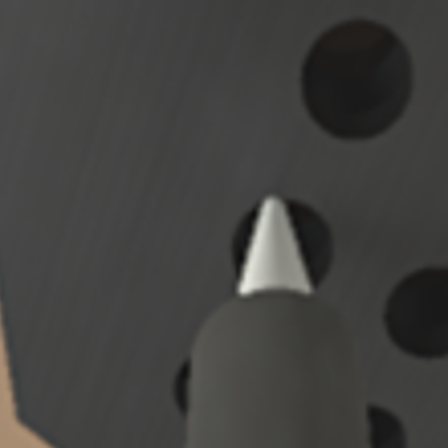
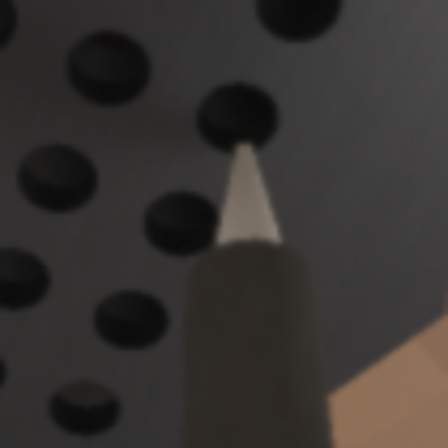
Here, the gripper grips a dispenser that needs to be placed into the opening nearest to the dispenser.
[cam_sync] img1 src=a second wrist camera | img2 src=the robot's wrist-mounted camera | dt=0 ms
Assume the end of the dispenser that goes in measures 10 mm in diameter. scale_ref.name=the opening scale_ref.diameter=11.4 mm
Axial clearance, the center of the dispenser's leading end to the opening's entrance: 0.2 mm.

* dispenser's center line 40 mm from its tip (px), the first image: (277, 416)
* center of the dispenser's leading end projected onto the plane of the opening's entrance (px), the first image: (273, 207)
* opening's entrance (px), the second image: (237, 119)
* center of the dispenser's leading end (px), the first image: (273, 207)
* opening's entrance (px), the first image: (282, 250)
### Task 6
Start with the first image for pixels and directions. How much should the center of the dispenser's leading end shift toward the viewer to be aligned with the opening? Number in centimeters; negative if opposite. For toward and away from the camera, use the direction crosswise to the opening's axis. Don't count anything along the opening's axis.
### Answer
-0.48
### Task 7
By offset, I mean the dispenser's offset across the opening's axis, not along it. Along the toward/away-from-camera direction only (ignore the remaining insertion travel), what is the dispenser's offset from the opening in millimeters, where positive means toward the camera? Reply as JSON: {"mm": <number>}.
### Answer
{"mm": 4.8}
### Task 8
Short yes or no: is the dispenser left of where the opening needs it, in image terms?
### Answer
Yes
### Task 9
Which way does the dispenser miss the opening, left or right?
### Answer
left
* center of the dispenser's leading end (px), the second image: (244, 150)
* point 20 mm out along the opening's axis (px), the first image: (284, 346)
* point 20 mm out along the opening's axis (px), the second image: (242, 200)
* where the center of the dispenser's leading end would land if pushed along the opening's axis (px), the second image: (244, 149)
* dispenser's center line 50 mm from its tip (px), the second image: (255, 392)
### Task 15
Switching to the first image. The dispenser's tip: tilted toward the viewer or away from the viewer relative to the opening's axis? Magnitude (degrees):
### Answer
0°
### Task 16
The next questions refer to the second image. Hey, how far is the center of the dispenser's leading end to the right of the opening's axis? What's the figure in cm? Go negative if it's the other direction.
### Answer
0.06
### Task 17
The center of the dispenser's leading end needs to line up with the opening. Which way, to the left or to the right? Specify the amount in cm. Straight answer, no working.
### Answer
left, 0.06 cm
